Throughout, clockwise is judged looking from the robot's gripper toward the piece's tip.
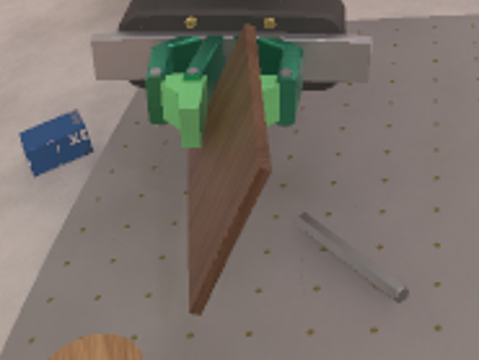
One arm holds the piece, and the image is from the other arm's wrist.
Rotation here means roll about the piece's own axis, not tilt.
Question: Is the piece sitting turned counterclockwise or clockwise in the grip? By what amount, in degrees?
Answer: counterclockwise, 22.9°
